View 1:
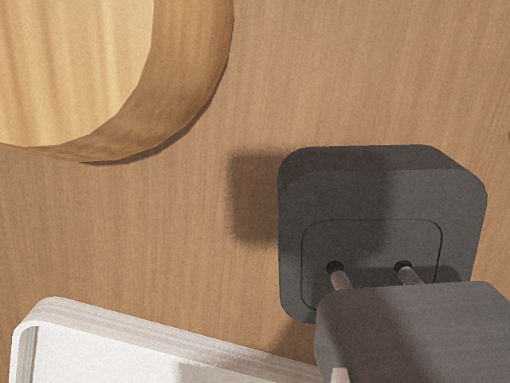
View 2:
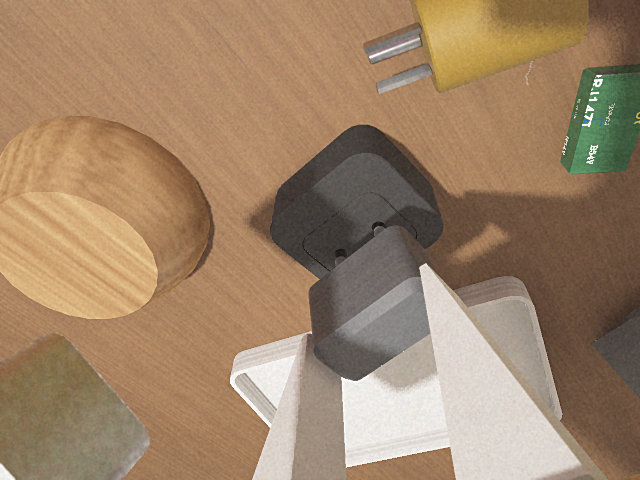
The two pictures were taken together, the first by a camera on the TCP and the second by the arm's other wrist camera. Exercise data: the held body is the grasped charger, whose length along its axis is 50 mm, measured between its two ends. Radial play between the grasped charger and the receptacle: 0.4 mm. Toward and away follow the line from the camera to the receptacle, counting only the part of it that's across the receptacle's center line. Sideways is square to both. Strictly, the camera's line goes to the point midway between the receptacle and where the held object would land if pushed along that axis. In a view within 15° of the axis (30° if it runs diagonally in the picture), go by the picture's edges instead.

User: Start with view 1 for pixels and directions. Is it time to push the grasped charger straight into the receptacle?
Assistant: Not yet. Tilt the grasped charger's tail end 7 degrees left and 3 degrees closer to the camera, pivoting on its leading end. Twist it 2 degrees counterclockwise, as seen from its tail end. Then guide it straight in.
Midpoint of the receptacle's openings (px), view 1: (368, 268)
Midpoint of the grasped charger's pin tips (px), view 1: (371, 274)
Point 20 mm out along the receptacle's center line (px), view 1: (388, 316)
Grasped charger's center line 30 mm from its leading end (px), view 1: (427, 360)
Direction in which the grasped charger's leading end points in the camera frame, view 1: [-0.10, -0.39, 0.92]
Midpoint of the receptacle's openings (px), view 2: (359, 240)
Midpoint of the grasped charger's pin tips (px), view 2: (359, 245)
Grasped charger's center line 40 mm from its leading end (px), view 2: (378, 316)
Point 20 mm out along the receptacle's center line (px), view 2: (361, 275)
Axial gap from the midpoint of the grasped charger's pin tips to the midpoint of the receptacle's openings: 3 mm
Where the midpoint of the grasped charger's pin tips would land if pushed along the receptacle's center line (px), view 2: (359, 240)
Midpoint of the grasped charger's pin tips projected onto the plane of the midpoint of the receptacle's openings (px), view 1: (368, 267)
